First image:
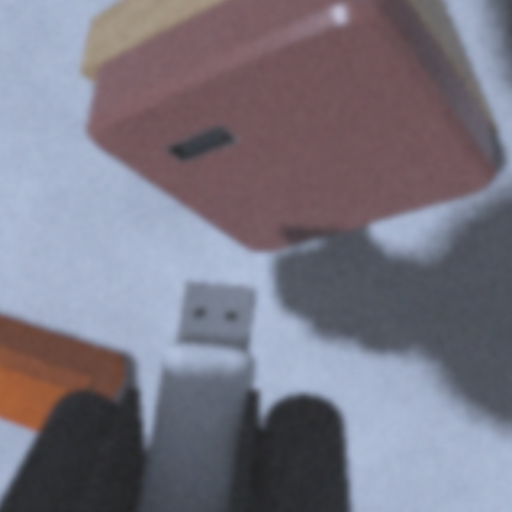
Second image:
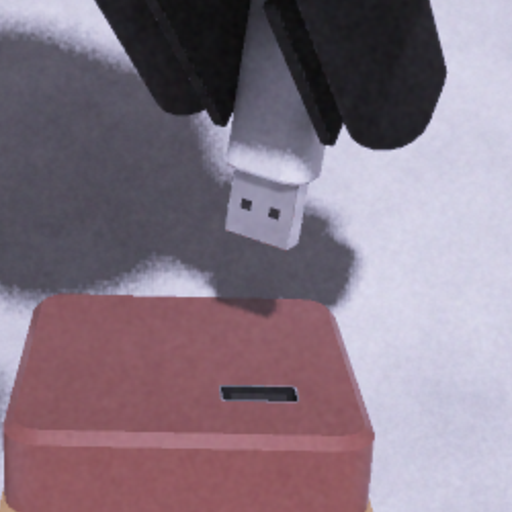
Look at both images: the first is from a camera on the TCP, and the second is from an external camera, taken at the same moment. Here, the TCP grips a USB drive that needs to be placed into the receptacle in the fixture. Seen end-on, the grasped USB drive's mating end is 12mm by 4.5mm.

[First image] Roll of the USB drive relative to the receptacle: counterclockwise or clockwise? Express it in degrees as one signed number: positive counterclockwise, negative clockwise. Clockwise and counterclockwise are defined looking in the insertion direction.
-31.6
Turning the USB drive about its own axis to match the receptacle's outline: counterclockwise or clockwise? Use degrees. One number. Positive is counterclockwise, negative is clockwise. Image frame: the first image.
31.6
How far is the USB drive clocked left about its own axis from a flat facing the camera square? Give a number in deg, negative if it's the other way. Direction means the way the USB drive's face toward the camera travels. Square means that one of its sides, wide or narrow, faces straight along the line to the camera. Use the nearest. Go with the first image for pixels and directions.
9.3
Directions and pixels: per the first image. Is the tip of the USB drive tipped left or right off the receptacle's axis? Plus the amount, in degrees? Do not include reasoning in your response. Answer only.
5.3° right
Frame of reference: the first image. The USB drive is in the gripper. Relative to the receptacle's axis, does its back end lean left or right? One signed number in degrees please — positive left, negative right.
5.3
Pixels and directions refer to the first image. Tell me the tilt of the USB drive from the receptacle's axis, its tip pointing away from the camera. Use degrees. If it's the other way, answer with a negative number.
-2.9
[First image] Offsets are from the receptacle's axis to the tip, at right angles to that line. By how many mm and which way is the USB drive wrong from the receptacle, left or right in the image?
5 mm right
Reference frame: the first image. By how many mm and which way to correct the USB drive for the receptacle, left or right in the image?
5 mm left
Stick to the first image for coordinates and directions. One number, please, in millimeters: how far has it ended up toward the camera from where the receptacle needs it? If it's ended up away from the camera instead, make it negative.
-6 mm
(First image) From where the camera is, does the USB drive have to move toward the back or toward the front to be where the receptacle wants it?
front
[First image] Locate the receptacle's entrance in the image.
(200, 144)
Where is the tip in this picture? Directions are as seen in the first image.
(221, 288)
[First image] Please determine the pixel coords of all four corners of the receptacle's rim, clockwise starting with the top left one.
(164, 148), (220, 125), (237, 140), (182, 162)
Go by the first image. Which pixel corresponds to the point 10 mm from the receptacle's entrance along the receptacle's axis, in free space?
(196, 191)
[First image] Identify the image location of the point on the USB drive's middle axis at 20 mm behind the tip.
(204, 401)
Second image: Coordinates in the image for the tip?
(260, 237)
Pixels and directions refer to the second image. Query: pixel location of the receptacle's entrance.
(258, 393)
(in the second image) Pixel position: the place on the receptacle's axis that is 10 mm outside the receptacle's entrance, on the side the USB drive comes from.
(262, 340)
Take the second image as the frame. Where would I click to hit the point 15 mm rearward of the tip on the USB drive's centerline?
(275, 153)
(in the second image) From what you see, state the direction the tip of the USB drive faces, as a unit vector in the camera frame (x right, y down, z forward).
[-0.14, 0.93, 0.35]
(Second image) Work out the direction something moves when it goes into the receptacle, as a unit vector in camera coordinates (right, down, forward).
[-0.03, 0.94, 0.33]
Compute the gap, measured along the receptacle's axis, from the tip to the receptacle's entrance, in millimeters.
25
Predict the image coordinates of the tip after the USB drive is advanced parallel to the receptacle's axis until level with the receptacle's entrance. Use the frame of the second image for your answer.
(253, 372)
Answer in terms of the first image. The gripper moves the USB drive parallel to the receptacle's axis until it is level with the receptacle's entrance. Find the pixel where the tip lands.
(228, 164)
